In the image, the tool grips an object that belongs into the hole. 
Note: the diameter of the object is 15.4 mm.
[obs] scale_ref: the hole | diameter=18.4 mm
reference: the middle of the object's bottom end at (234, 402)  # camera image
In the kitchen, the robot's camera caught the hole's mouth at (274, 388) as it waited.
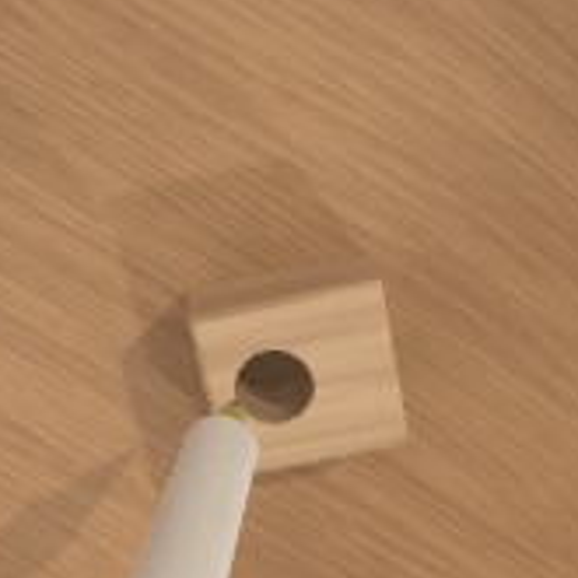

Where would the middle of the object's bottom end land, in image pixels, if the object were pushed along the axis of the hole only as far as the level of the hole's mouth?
(234, 389)
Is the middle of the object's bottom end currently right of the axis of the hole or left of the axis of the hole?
left
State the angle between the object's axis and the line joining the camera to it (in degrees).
23 degrees
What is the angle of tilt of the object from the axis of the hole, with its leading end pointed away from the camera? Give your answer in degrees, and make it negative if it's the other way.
0
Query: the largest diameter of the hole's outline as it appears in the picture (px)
79 px
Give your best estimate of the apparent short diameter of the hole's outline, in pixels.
72 px
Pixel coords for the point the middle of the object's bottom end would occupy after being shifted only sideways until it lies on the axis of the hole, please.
(275, 401)
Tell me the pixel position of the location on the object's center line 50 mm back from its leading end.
(204, 500)
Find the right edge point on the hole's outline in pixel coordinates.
(313, 384)
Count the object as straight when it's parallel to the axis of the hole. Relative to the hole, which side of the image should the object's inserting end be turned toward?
Left
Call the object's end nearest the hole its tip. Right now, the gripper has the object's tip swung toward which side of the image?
Right
